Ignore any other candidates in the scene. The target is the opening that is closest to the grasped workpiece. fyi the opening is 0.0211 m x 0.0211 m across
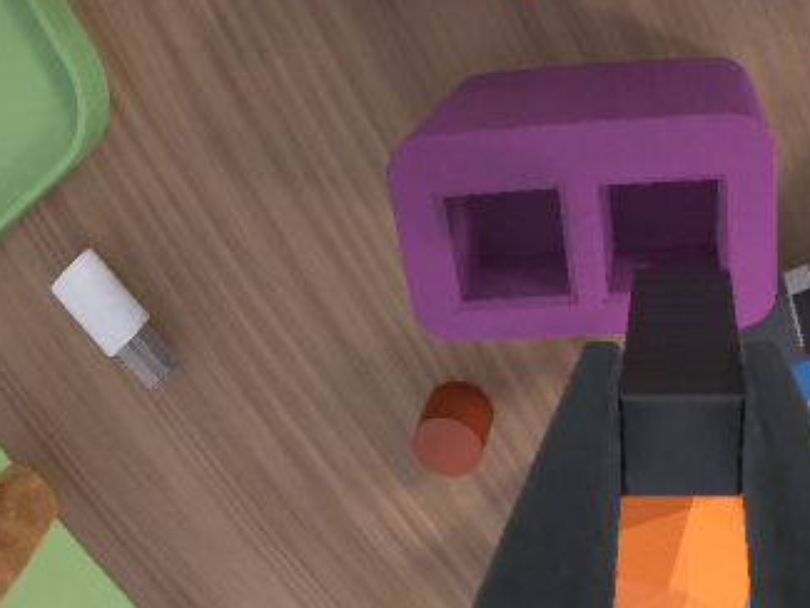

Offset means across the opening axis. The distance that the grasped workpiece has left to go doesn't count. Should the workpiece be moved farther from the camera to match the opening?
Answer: No

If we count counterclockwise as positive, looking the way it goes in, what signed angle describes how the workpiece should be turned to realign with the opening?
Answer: 3°

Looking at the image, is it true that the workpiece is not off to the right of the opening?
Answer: No

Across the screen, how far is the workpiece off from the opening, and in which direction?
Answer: 3.7 mm to the right

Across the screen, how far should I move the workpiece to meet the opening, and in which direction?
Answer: 3.7 mm to the left

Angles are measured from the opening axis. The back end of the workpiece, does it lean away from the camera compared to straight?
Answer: No

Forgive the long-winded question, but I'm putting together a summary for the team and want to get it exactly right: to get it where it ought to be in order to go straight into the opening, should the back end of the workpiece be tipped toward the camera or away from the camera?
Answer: Away

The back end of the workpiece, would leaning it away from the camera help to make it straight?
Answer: Yes
